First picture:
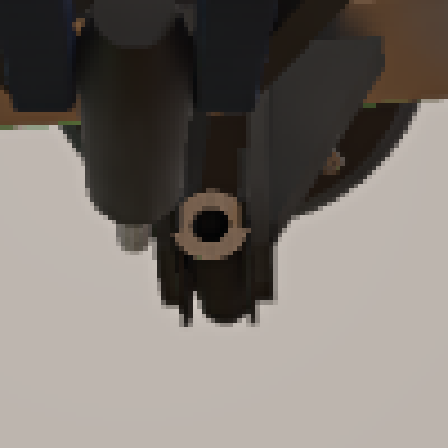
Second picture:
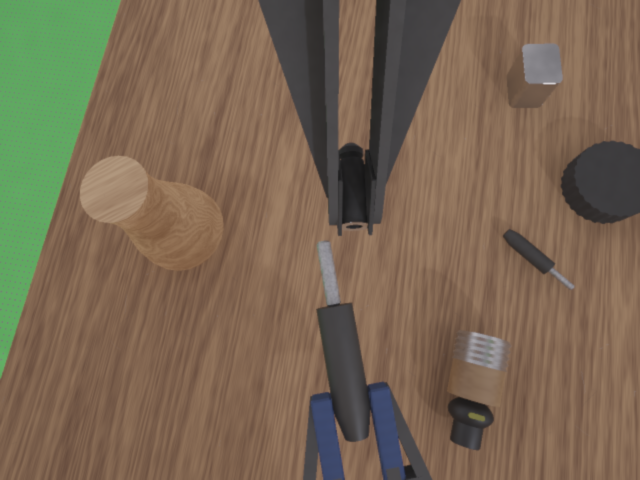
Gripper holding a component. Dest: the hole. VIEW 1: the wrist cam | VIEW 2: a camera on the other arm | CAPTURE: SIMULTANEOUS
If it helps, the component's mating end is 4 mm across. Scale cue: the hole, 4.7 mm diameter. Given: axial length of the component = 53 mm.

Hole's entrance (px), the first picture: (210, 225)
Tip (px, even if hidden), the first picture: (134, 238)
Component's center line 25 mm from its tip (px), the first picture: (134, 152)
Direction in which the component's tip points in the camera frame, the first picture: [0.00, 0.41, 0.91]
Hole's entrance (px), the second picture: (354, 226)
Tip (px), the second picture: (323, 241)
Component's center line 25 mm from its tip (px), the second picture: (338, 331)
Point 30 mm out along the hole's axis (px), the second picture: (359, 339)
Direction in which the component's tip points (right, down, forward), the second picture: [-0.17, -0.98, 0.11]
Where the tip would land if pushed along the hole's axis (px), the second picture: (322, 229)
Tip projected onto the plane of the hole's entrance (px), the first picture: (138, 250)

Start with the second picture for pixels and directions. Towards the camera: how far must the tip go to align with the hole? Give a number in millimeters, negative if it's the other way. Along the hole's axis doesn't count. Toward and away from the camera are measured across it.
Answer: 2.4

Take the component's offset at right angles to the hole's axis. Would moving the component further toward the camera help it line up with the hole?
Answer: Yes

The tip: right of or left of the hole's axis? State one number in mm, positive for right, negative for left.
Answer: -8.8

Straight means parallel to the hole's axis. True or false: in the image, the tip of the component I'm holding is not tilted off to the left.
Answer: False

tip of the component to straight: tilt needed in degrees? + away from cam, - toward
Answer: +7°

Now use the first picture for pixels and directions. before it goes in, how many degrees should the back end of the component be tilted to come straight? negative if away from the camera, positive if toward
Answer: -8°

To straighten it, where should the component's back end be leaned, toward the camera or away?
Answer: It should be leaned away from the camera.

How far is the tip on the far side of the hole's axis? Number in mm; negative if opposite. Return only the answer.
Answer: -0.9
